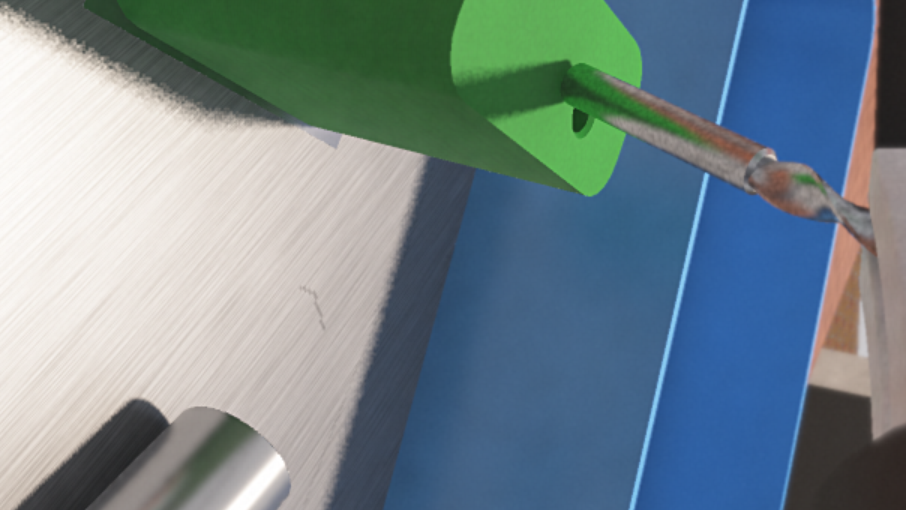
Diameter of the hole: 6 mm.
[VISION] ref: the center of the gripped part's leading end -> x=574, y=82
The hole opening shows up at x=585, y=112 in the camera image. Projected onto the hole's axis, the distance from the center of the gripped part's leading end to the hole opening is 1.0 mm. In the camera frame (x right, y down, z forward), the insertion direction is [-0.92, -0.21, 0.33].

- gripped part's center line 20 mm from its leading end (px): x=686, y=136
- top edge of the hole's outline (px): x=589, y=90
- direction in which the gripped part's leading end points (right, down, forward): [-0.72, -0.34, 0.60]
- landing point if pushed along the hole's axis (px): x=568, y=81
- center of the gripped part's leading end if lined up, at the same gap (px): x=591, y=113

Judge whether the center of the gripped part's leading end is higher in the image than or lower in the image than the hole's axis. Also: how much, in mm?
higher, 3 mm

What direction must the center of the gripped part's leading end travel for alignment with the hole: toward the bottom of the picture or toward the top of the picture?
down

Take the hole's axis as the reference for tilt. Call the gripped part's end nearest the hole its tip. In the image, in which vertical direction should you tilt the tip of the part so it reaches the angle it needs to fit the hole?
Down

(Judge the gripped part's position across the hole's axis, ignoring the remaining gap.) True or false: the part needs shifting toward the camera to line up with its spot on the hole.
False

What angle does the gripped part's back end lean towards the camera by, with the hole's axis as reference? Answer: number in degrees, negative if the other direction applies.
18

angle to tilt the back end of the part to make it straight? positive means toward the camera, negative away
-18°
